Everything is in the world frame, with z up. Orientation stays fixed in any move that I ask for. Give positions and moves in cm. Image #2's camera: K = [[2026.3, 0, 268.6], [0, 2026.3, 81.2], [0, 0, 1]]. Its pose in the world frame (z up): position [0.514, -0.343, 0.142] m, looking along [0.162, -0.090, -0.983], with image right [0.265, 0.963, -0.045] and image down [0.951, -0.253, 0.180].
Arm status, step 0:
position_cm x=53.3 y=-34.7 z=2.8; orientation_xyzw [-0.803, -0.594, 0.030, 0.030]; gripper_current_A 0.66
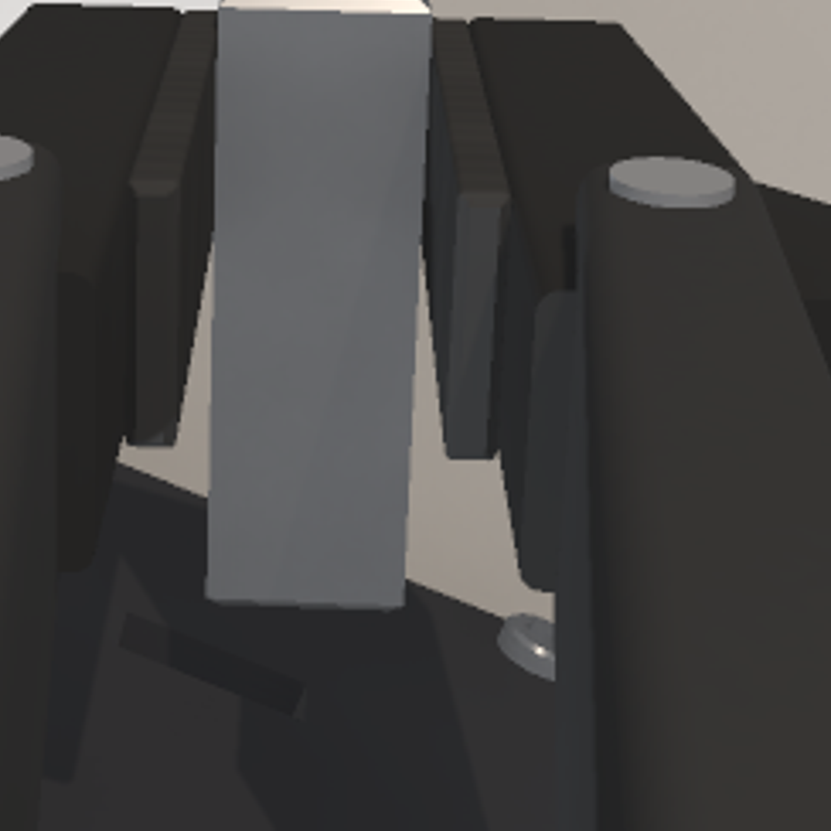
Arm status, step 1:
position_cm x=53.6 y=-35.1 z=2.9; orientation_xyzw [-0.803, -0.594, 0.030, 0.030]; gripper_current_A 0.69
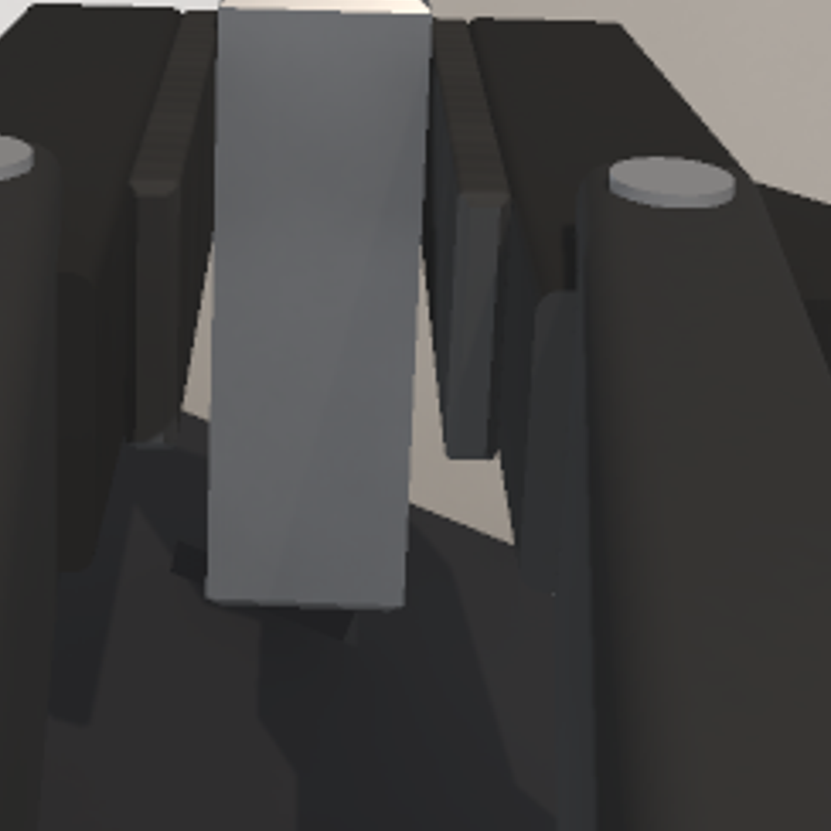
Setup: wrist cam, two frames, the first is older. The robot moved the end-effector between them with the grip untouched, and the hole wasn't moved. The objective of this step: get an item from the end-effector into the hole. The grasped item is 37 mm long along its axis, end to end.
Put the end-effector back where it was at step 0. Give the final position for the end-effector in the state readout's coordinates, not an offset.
x=53.3 y=-34.7 z=2.8

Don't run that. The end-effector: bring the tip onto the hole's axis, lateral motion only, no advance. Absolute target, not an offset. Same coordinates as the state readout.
x=53.5 y=-35.2 z=2.6
